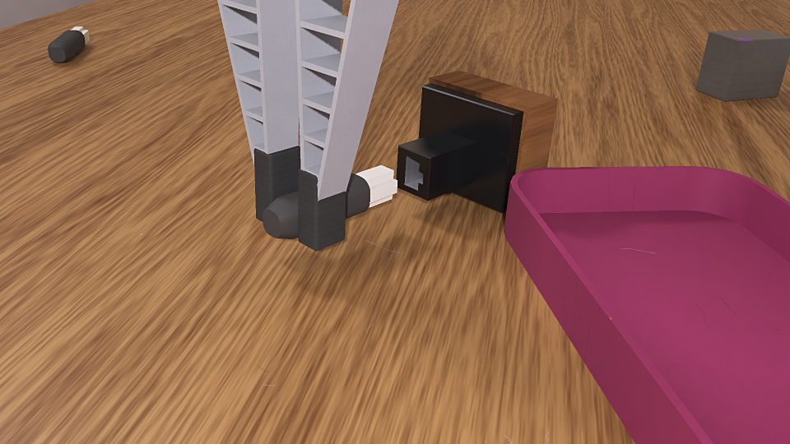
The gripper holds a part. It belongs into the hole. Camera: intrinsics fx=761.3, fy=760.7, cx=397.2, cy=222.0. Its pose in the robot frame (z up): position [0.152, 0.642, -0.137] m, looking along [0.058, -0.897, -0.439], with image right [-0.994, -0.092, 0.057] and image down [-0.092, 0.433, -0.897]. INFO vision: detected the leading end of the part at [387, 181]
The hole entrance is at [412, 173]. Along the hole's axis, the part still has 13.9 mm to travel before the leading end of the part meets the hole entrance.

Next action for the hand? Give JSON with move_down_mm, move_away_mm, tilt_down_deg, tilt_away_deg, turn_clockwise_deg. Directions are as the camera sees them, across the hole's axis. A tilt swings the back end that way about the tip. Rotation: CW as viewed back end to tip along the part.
{"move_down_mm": 0.1, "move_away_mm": 0.0, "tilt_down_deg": 0, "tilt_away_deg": 0, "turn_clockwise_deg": 0}

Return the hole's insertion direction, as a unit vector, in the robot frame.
[-0.62, -0.78, 0.00]

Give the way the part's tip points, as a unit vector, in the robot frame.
[-0.62, -0.79, 0.00]

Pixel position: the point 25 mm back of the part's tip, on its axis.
[337, 199]

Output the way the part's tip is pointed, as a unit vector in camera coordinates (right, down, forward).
[0.69, -0.29, 0.67]

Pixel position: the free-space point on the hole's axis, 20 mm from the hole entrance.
[375, 186]

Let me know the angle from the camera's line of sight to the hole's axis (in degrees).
46

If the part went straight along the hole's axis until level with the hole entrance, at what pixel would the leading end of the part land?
[412, 173]
